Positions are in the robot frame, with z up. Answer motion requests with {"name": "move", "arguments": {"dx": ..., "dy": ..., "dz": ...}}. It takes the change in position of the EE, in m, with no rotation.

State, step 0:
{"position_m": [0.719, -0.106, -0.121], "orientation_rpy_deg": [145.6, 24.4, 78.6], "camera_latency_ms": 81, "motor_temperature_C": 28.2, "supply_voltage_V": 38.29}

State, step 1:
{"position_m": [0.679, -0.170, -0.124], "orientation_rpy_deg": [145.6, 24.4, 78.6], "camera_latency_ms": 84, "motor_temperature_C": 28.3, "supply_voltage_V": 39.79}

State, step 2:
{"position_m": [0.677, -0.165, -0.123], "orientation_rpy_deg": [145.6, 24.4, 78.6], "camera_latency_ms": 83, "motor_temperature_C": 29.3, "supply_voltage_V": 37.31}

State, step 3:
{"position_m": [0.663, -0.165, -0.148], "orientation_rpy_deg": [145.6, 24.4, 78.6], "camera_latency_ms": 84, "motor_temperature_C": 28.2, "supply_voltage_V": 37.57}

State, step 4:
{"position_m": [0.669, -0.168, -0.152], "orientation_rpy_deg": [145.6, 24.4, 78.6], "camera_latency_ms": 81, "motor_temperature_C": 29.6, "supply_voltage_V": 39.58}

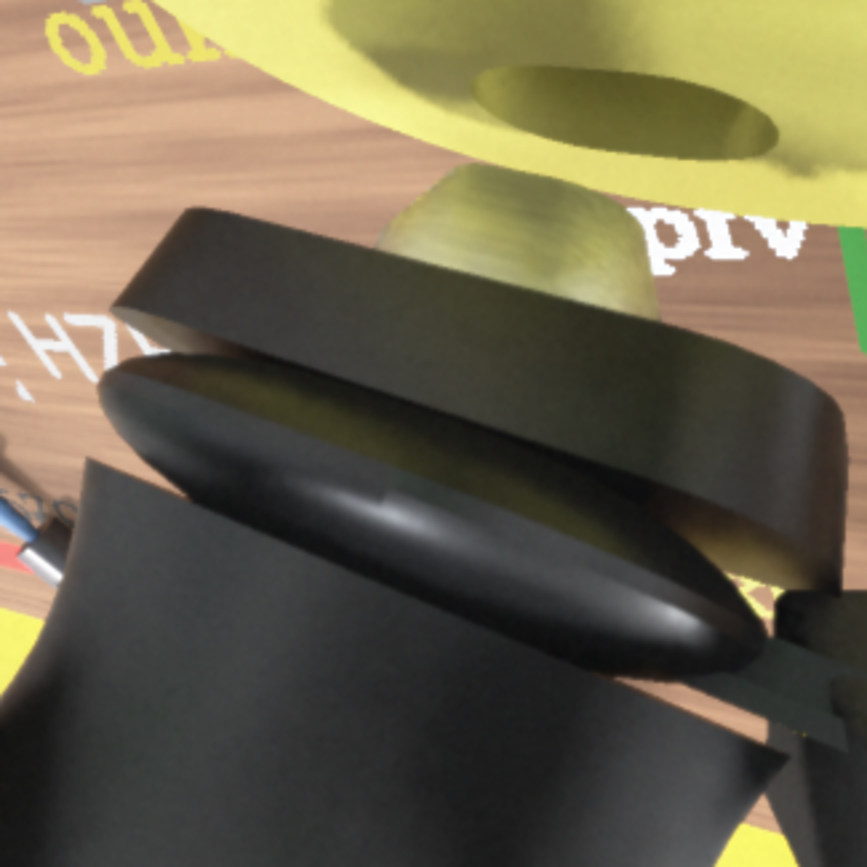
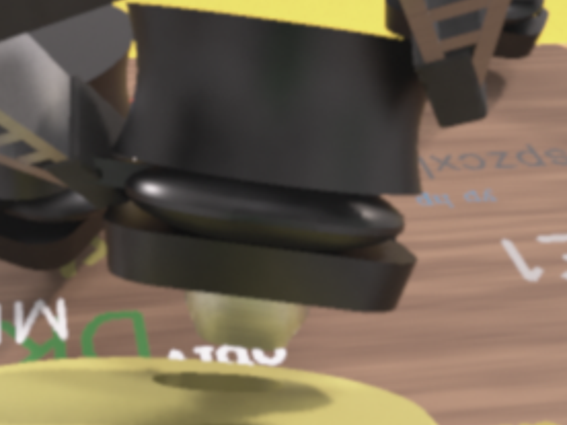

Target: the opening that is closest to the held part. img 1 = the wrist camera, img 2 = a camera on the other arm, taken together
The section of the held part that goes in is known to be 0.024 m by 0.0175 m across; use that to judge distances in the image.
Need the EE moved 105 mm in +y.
{"name": "move", "arguments": {"dx": 0.000, "dy": 0.105, "dz": 0.000}}

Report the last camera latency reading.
81 ms
